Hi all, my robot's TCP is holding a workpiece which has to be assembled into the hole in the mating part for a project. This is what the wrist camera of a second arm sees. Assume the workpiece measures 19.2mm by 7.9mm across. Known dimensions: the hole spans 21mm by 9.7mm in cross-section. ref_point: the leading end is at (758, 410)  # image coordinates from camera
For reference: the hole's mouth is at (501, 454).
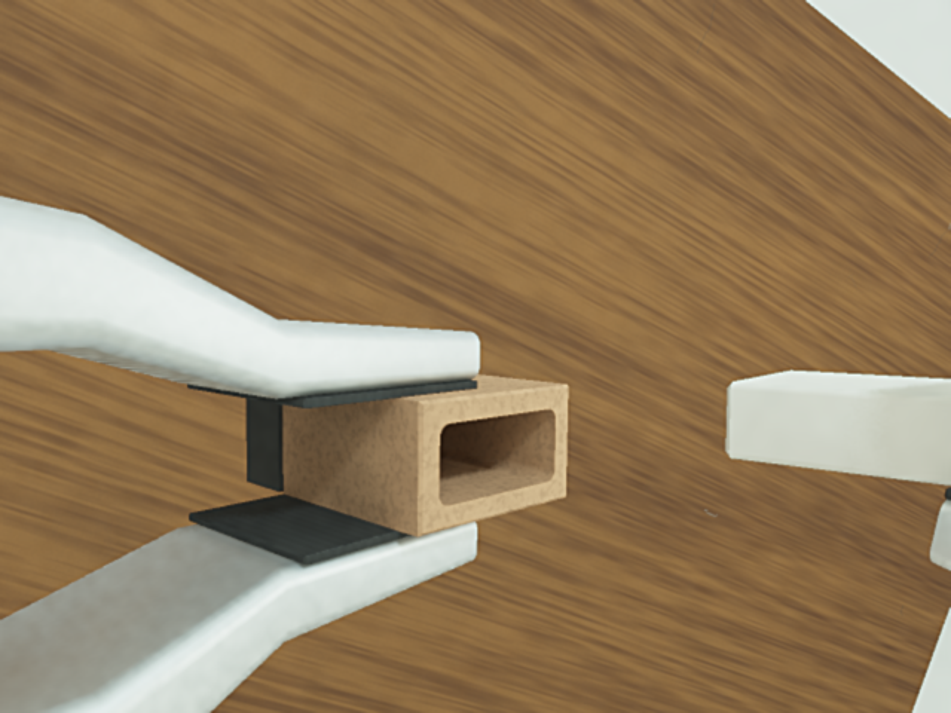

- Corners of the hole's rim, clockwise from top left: (439, 424), (556, 407), (554, 480), (438, 508)
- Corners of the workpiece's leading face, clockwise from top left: (727, 387), (786, 375), (784, 430), (725, 452)
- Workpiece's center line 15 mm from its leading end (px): (905, 423)
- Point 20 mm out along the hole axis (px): (640, 482)
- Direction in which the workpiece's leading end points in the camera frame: [-0.78, -0.04, 0.63]
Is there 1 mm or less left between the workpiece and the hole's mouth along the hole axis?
No
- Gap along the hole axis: 0.0262 m
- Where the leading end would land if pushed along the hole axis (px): (572, 389)
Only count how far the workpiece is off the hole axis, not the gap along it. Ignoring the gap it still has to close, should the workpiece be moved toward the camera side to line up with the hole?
Yes
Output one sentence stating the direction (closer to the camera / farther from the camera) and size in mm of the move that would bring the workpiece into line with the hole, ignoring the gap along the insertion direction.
Move it 12.3 mm closer to the camera.
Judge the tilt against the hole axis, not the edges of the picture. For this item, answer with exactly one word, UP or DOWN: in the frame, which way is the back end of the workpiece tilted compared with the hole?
UP
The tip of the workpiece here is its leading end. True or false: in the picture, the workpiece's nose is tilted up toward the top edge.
False
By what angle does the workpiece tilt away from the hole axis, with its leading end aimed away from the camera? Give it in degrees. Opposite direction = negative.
-5
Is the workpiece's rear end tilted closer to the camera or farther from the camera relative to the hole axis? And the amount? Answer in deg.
Farther, 5°
